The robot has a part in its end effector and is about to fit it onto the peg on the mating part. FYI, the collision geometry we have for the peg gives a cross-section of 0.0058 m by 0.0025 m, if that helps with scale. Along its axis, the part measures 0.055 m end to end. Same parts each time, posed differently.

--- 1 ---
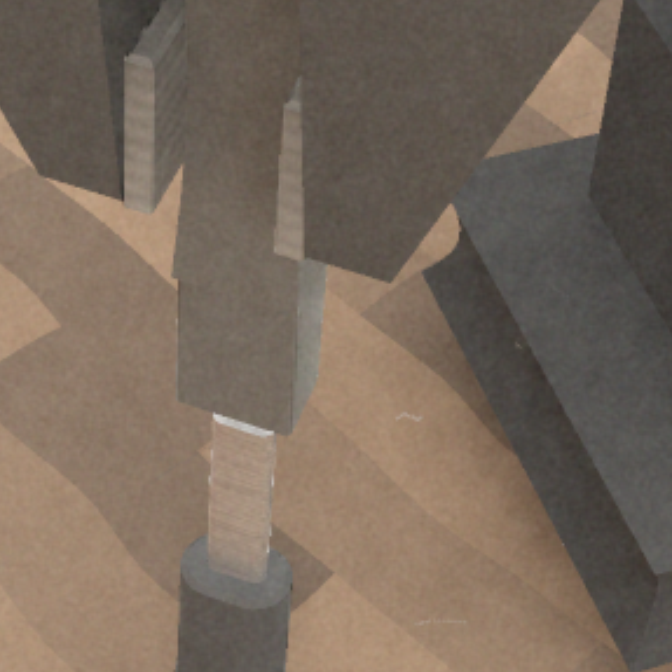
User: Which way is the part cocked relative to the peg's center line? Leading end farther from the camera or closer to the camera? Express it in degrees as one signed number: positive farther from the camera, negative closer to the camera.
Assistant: 0.0
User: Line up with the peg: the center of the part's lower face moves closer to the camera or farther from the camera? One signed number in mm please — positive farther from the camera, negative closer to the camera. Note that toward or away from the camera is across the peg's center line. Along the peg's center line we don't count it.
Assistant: 0.0
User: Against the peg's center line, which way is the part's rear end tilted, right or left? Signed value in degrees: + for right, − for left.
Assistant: 0.0
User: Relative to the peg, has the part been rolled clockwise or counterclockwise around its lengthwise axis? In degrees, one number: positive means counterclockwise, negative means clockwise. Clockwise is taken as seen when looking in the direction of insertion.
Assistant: 0.0
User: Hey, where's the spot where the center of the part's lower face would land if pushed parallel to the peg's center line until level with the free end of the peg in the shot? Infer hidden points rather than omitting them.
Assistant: (245, 419)

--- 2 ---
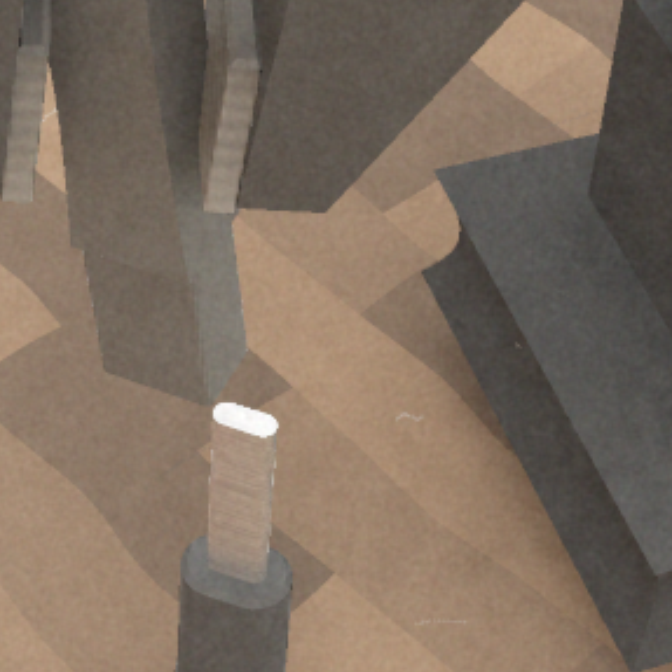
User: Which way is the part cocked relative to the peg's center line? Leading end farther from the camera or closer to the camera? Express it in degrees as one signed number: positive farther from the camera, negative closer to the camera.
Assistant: -0.2
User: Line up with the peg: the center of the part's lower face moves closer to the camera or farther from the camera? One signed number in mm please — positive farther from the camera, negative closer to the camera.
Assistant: -1.9
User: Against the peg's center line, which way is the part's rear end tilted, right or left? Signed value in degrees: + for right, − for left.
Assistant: -6.8
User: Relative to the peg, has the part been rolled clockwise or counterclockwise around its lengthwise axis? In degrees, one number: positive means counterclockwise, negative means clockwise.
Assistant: -5.9
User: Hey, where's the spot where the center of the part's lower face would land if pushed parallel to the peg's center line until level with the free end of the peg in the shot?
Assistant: (175, 400)

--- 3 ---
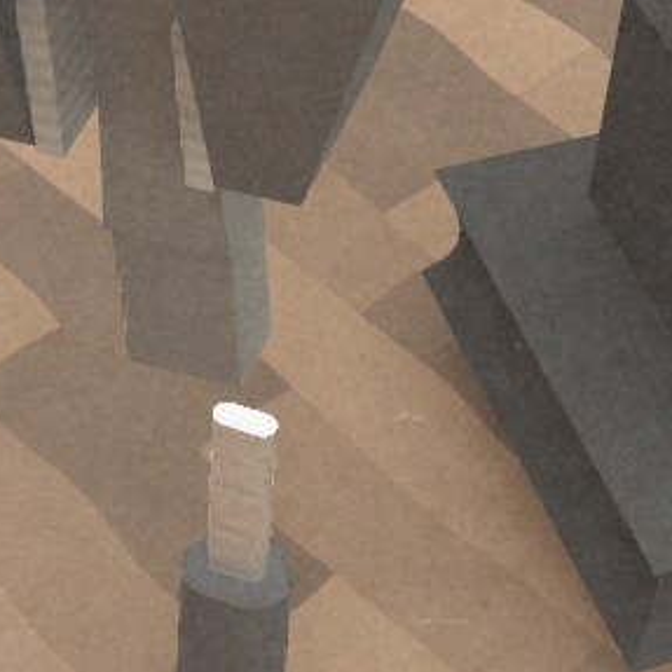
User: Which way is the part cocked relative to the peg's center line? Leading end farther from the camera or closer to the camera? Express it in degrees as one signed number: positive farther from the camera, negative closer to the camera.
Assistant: -2.0
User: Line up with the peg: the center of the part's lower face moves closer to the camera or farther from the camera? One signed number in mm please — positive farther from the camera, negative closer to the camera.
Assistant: -1.4
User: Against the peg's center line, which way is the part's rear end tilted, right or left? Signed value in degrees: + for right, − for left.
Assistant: -5.3
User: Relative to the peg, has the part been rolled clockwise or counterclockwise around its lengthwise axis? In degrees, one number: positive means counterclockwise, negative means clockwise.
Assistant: 0.0
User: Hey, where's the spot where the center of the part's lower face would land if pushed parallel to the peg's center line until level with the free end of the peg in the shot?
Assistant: (198, 404)

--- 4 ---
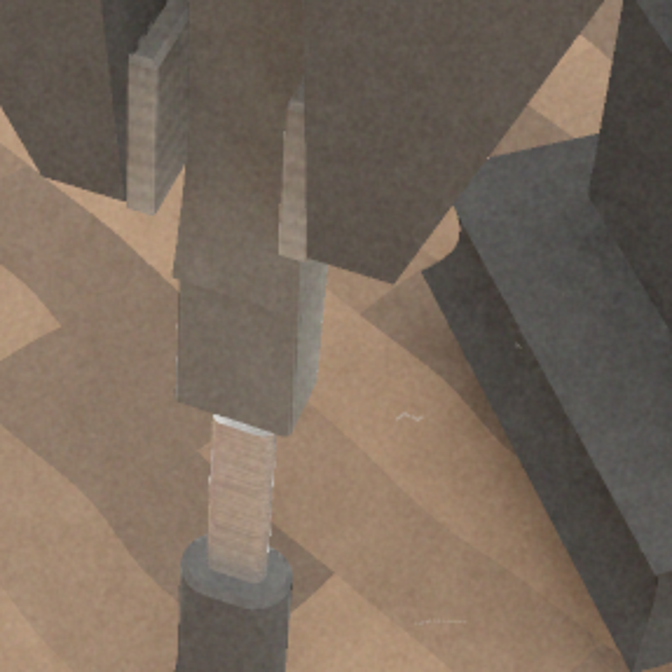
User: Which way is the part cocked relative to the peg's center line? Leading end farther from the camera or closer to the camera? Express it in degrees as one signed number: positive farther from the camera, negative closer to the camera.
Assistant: 0.0
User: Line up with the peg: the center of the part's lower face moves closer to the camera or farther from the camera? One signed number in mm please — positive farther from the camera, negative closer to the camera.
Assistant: 0.0
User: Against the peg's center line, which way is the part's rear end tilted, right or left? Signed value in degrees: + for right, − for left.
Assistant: 0.4
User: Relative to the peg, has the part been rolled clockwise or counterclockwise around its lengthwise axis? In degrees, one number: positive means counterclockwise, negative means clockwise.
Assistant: 0.0
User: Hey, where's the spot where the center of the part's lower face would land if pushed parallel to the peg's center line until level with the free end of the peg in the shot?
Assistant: (244, 419)

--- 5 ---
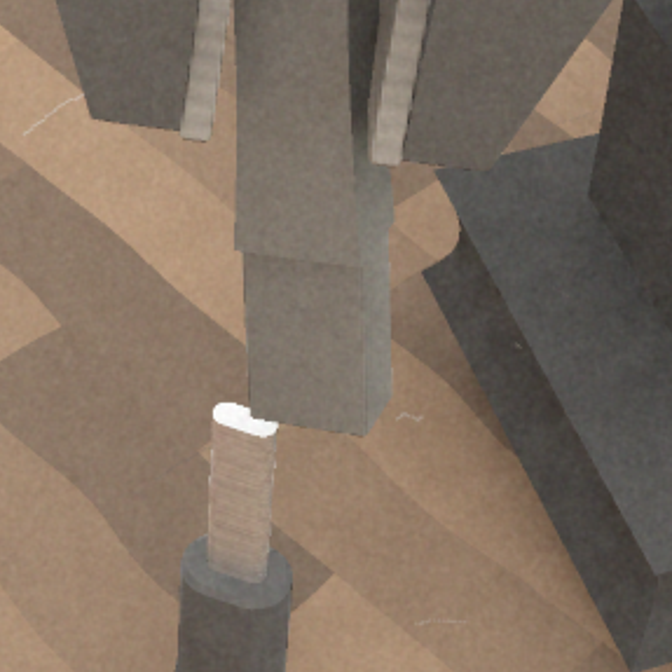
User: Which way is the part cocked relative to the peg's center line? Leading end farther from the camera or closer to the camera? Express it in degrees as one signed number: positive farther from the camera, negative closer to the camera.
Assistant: -19.3
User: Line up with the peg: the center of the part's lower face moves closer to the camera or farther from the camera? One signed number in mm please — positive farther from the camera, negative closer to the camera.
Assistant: 2.0
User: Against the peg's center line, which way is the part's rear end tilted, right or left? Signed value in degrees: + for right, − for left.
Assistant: -5.6
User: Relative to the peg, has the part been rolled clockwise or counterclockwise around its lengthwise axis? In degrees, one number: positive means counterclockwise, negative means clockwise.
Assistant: 0.0
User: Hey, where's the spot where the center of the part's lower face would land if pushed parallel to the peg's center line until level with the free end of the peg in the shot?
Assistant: (318, 442)

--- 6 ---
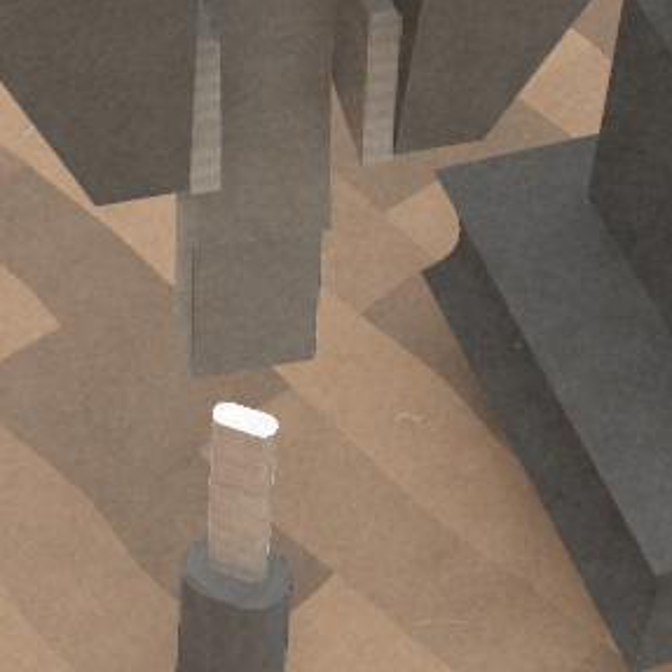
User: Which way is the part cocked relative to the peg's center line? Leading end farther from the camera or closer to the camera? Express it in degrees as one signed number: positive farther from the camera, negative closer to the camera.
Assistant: -0.4
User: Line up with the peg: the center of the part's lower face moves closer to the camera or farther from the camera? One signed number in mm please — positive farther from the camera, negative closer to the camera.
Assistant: 1.4
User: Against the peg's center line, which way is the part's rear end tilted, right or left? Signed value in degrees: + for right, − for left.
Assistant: -0.3
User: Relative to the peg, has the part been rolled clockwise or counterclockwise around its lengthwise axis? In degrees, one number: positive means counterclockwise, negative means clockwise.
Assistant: 34.2
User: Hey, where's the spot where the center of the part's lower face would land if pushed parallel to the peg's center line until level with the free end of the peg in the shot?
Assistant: (238, 431)

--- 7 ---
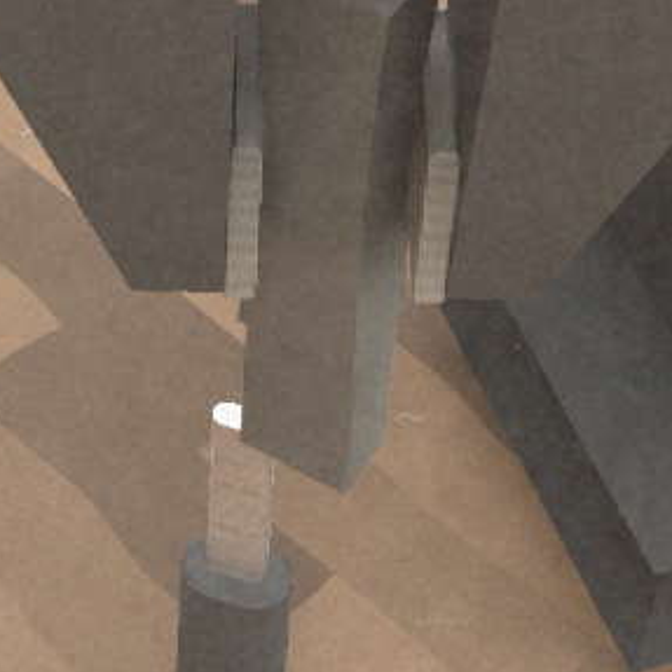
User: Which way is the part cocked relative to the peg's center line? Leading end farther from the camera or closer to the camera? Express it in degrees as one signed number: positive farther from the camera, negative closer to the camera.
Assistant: 0.0
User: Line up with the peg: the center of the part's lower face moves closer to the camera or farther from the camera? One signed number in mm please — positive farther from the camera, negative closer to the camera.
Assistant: 2.0
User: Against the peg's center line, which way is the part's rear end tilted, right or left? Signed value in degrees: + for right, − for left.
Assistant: 0.0
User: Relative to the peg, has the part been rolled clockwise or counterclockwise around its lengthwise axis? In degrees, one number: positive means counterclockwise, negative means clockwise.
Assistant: -10.5
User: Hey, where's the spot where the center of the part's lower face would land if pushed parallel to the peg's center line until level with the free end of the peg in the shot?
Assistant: (311, 442)

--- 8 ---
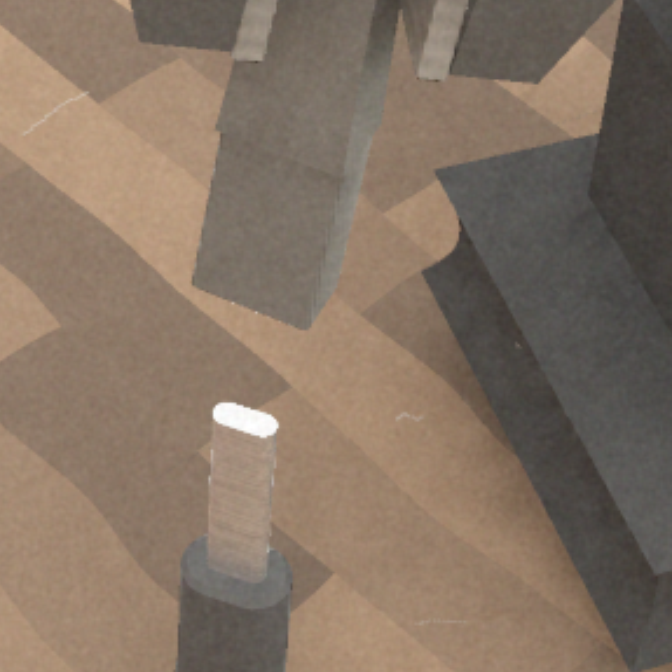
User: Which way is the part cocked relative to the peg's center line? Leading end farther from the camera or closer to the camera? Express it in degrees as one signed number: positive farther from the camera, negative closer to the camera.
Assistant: -9.3
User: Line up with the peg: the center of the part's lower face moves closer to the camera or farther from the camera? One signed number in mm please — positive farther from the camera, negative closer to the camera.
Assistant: -1.1
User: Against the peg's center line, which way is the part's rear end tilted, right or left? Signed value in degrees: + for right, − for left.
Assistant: 7.0
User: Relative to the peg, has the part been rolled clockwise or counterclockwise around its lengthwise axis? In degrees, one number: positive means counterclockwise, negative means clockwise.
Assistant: -2.5
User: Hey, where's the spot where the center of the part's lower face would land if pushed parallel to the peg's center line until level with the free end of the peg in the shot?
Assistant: (256, 410)
